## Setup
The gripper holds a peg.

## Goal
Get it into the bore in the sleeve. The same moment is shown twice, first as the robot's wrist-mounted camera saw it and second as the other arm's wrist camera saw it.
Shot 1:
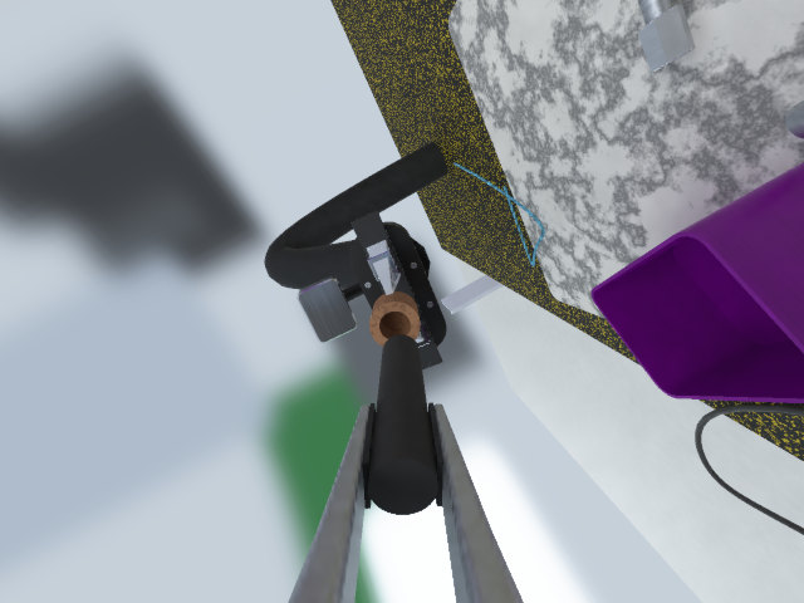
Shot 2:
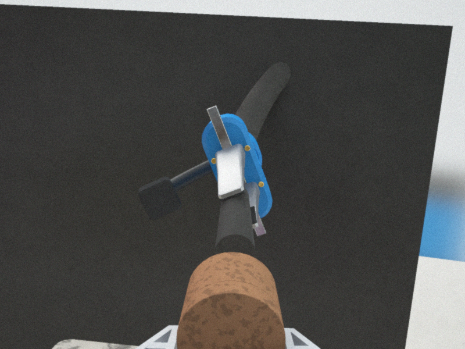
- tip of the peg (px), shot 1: (401, 351)
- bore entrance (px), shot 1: (394, 326)
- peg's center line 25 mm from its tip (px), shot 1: (401, 377)
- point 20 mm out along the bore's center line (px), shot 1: (394, 339)
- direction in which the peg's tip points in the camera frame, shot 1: [-0.01, -0.29, 0.96]
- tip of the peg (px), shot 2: (235, 253)
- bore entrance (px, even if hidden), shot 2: (231, 292)
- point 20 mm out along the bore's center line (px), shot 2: (232, 264)
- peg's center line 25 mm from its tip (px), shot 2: (235, 230)
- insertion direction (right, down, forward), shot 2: [-0.01, 0.24, -0.97]
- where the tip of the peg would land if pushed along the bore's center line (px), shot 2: (234, 300)
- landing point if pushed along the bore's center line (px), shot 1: (400, 325)
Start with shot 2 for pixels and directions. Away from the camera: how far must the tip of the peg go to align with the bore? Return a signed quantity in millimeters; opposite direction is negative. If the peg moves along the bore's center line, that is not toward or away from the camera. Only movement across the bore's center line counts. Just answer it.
-3.2
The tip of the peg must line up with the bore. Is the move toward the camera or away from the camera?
toward
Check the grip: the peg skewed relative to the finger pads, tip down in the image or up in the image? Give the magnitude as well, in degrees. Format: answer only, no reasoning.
0 deg
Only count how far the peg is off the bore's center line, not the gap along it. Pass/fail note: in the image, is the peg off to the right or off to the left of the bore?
Off to the right
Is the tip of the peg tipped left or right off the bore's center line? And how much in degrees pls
0 deg
